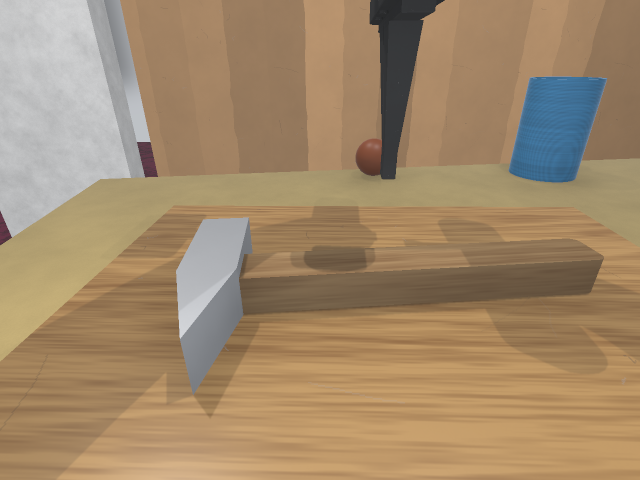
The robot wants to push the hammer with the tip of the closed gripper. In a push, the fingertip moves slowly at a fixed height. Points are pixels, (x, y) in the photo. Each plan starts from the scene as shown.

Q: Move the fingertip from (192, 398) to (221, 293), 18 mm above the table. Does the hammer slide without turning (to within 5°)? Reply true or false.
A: false

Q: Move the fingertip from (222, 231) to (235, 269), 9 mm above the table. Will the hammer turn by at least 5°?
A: No

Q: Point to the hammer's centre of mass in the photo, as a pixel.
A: (238, 274)

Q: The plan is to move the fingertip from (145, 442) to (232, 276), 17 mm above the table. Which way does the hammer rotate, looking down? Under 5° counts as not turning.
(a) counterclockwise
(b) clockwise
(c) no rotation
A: c

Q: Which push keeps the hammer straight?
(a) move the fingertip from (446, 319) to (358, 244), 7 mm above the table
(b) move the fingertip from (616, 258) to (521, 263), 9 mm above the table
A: (b)
